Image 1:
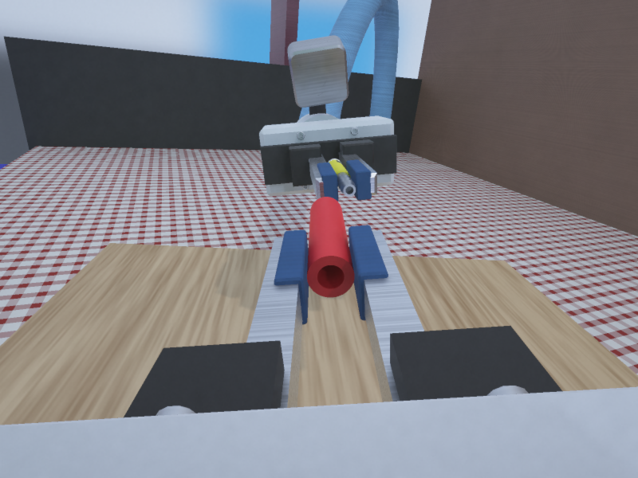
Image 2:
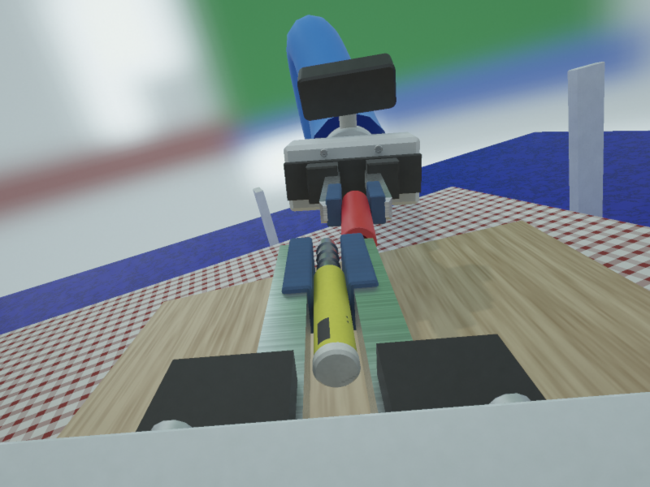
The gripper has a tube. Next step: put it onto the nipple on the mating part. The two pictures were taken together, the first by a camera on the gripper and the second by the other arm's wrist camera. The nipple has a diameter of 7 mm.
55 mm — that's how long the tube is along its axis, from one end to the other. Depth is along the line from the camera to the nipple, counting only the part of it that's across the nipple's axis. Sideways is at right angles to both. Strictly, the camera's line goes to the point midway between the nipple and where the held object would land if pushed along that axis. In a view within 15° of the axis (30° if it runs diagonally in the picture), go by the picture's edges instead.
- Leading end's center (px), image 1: (326, 211)
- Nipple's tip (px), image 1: (349, 190)
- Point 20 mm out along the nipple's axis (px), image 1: (357, 202)
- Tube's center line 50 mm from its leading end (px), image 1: (330, 269)
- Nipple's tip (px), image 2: (326, 245)
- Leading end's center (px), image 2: (359, 244)
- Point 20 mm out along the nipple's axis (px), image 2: (325, 224)
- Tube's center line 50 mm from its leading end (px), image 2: (355, 206)
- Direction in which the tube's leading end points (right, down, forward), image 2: [-0.05, 0.36, -0.93]
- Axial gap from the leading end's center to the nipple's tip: 11.0 mm
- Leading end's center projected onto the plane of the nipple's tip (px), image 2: (362, 257)
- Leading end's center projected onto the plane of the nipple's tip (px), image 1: (323, 204)

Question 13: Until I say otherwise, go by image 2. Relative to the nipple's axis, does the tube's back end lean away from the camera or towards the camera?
Away

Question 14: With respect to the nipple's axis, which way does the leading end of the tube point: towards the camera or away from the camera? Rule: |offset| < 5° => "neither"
neither

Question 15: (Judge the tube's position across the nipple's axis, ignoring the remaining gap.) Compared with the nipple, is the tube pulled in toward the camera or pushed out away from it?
Pushed out

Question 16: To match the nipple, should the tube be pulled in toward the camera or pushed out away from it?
Pulled in

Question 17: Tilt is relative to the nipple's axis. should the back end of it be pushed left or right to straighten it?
left

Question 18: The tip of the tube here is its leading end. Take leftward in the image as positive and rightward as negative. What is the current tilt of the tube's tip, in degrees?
4.0°

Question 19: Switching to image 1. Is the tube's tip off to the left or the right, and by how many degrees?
The right, 4.4°

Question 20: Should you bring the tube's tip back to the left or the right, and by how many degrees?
The left, 4.4°
